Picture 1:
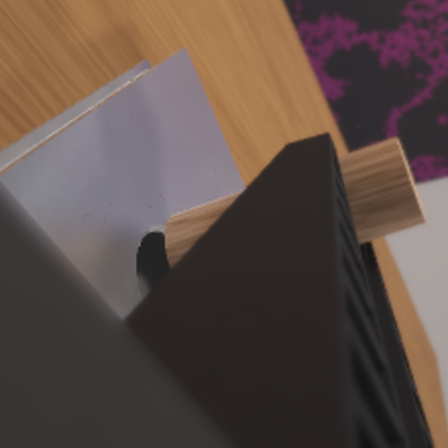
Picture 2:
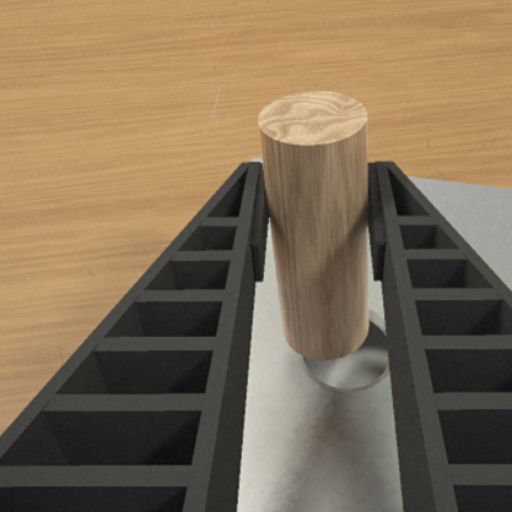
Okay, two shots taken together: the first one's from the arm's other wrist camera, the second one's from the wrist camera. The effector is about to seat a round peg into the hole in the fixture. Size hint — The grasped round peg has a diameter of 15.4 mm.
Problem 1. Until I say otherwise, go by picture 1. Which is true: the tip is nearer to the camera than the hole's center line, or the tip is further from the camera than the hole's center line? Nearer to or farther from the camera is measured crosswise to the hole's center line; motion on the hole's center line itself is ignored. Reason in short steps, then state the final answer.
Picture 1: tip at (188, 254), hole at (166, 273)
Picture 2: tip at (325, 324), hole at (346, 344)
Let g be the gap along the axis, d the offset away from picture 1's camera, and s the offset downward in picture 1
s ≈ -2.6 mm
In picture 1 it looks 4.3 mm out along the axis: 0.86 g + 0.52 d + 0.01 s = 4.3
In picture 2 it looks -3.9 mm across the axis (right is positive): 0.61 d + 0.79 s = -3.9
Solving: g = 6.9 mm, d = -3.0 mm
=> Nearer
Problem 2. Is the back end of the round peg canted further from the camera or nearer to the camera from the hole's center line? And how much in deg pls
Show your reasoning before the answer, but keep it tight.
If it were straight, the round peg would be seen about 61° from end-on
It's seen about 64° from end-on
Its back end leans 64 - 61 = 3° further from the camera, so its tip points nearer to the camera
=> 3° further
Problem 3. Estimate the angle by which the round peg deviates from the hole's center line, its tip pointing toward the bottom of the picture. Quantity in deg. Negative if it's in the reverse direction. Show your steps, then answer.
Tip at (188, 254)
30 mm back along its center line: (341, 202)
If it were straight, that would be at (344, 218)
The difference has a component of 16.5 px toward the top of the picture
At about 5.82 px/mm, that's 16.5 / 5.82 = 2.8 mm
Its back end leans asin(2.8 / 30) = 5° that way, so its tip points toward the bottom of the picture
=> +5
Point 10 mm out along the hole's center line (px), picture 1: (213, 263)
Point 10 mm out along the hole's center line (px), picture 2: (347, 311)
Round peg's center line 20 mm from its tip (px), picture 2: (320, 239)
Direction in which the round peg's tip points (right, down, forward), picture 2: [0.05, 0.84, 0.54]
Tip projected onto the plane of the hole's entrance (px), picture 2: (325, 347)
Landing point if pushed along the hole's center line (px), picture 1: (155, 261)
